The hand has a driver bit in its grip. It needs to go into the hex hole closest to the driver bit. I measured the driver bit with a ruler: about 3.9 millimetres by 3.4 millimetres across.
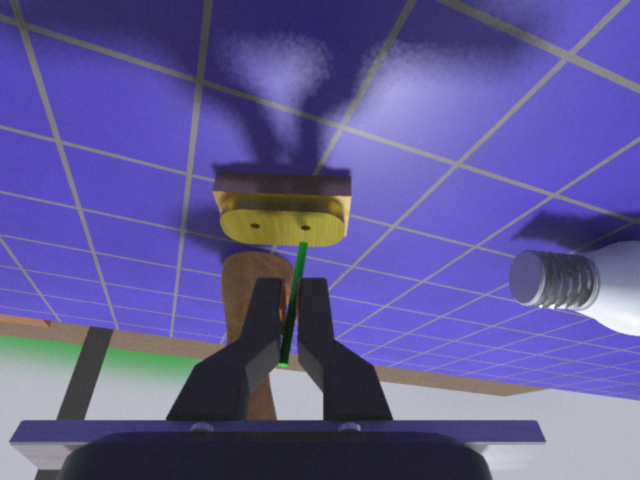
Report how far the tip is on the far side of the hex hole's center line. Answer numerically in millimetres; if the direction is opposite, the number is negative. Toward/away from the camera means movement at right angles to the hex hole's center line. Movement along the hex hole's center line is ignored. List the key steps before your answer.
Tip at [303, 243], hex hole at [305, 228]
Gap along the axis ≈ 6.3 mm
Pushed straight in, it lands at [304, 230]
Its miss has a component of 2.3 px further from the camera
Scale that way ≈ 1.3 px/mm
Offset = 2.3 / 1.3 = 1.8 mm
Final answer: 1.8

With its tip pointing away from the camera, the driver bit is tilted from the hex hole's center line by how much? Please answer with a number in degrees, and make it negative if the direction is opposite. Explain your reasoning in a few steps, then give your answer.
Tip at [303, 243]
30 mm back along its center line: [291, 313]
If it were straight, that would be at [298, 315]
The difference has a component of 1.2 px nearer to the camera
At about 0.93 px/mm, that's 1.2 / 0.93 = 1.3 mm
Its back end leans asin(1.3 / 30) = 2° that way, so its tip points further from the camera
Final answer: 2

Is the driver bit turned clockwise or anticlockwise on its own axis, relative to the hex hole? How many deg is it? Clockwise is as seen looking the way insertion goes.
Unclear from this view: probably between 37 degrees clockwise and 9 degrees anticlockwise. A closer look or another angle would help.
